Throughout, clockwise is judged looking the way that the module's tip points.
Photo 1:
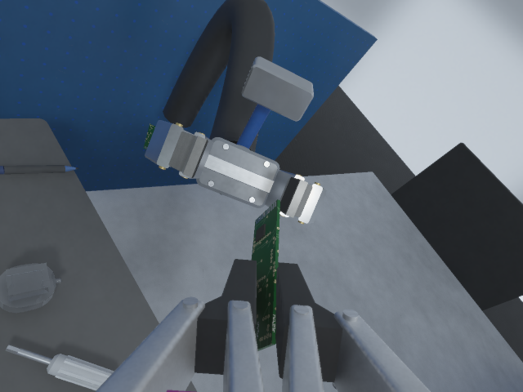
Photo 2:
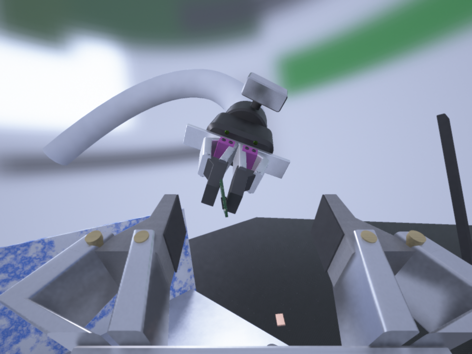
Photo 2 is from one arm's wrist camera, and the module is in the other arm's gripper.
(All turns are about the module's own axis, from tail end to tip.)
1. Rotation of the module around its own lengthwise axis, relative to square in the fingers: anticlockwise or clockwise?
Clockwise
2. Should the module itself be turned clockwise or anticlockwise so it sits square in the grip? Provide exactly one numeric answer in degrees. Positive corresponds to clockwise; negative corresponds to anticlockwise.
-28
